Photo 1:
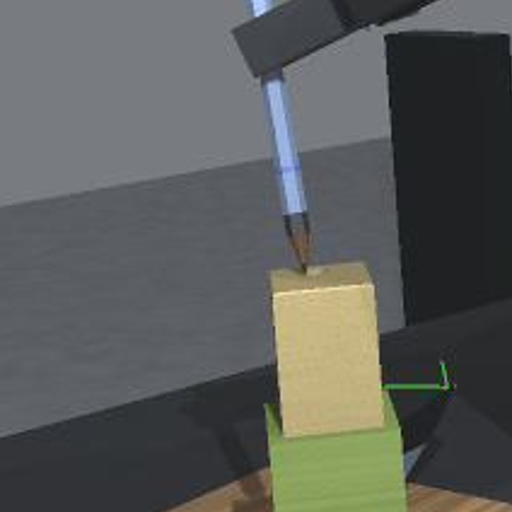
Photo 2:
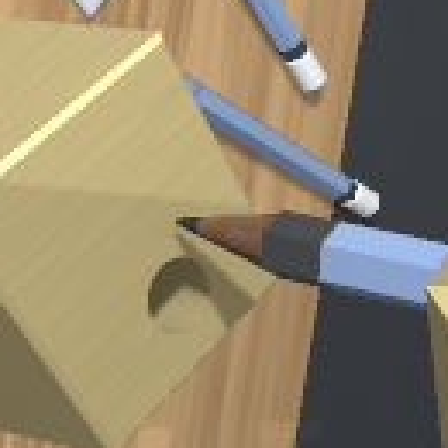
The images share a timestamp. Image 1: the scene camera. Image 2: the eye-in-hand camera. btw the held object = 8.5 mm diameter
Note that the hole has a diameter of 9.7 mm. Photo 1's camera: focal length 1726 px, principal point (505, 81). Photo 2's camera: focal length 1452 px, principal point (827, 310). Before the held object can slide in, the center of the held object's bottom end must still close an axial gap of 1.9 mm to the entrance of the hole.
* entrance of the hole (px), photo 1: (315, 271)
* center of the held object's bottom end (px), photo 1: (305, 273)
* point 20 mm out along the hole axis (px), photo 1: (311, 216)
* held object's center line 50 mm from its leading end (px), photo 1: (281, 132)
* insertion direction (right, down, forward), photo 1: [0.06, 0.99, 0.12]
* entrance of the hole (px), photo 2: (179, 295)
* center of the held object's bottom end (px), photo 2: (178, 221)
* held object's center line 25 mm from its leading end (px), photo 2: (365, 262)
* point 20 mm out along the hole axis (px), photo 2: (307, 318)
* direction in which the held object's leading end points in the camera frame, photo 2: [-0.96, -0.20, 0.19]
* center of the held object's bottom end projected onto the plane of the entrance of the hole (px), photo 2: (166, 219)
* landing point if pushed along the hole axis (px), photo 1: (305, 278)
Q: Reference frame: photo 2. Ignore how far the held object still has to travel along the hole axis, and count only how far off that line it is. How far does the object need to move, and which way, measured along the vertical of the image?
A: 8.9 mm toward the bottom
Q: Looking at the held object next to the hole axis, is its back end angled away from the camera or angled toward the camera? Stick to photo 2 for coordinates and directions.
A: away
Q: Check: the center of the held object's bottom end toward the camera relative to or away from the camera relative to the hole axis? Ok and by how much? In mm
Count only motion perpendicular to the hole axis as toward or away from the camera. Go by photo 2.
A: toward, 4.1 mm
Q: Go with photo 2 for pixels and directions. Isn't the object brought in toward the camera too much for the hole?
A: Yes
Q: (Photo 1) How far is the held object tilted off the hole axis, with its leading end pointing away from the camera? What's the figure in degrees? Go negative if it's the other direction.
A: -10
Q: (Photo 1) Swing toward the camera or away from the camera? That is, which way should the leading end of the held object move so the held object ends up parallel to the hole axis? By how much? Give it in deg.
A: away, 10°
